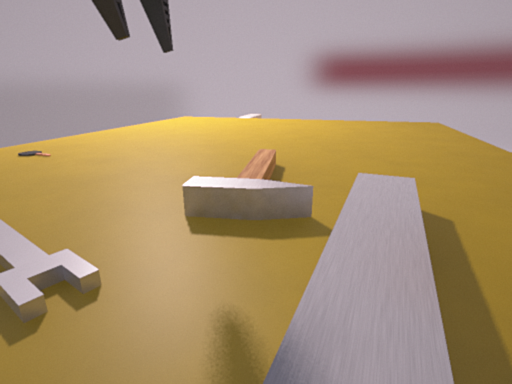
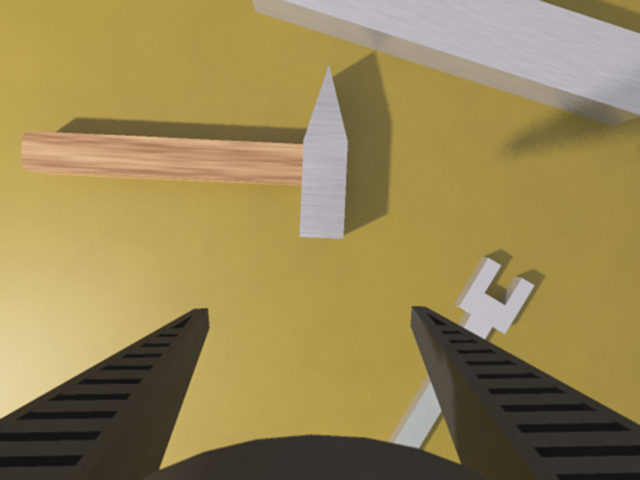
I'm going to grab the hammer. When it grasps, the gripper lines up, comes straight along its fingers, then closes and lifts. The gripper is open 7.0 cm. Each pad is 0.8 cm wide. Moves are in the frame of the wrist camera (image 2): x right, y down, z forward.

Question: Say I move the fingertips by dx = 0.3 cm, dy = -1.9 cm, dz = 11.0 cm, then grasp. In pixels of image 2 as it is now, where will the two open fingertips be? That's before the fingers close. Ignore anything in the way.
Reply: [262, 252] and [377, 252]

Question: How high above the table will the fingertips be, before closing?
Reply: 1.5 cm

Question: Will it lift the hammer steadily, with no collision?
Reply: No

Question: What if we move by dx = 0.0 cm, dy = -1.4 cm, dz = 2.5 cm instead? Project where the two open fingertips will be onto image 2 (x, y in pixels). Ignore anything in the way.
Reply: [225, 271] and [397, 270]

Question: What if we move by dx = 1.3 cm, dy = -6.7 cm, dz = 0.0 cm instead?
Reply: [247, 122] and [448, 122]

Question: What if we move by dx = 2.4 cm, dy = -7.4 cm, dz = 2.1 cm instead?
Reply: [283, 121] and [459, 121]

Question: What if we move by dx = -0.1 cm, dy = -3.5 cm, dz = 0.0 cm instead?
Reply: [205, 215] and [407, 214]

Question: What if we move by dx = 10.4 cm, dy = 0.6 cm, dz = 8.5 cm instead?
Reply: [440, 299] and [566, 298]

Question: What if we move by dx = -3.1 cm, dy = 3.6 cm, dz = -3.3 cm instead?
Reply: [58, 477] and [322, 472]

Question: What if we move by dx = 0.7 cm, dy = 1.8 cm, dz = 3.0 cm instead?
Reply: [245, 346] and [413, 344]

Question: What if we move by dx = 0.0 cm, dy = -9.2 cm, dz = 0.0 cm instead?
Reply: [209, 51] and [410, 52]
